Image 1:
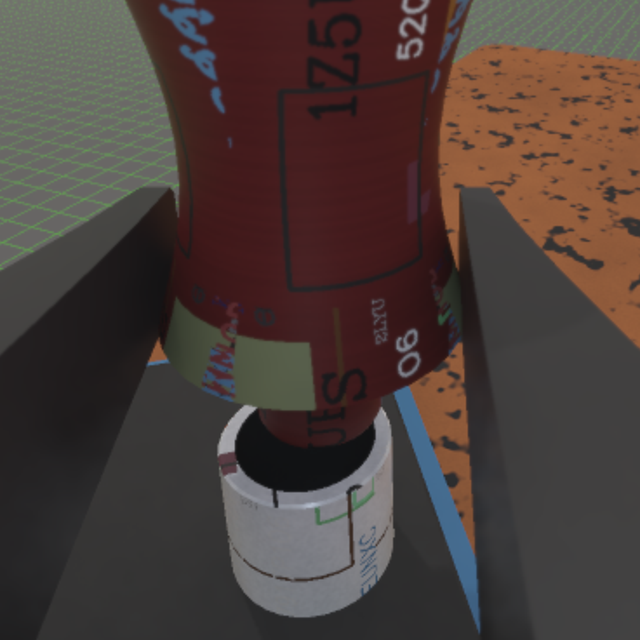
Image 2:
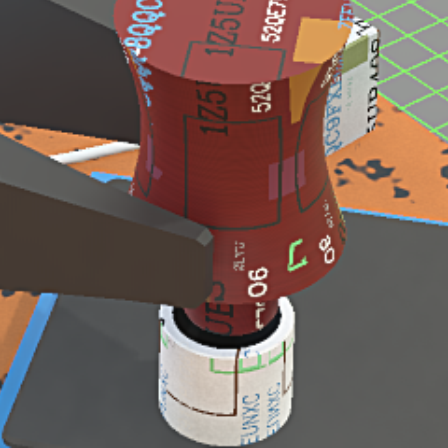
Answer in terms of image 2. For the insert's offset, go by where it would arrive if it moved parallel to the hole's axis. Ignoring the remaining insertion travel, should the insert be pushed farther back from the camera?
Yes.

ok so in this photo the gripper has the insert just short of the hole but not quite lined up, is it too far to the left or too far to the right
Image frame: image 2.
too far to the right

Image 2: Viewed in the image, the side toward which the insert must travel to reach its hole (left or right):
Left

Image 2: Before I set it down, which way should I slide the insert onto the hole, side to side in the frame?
Left
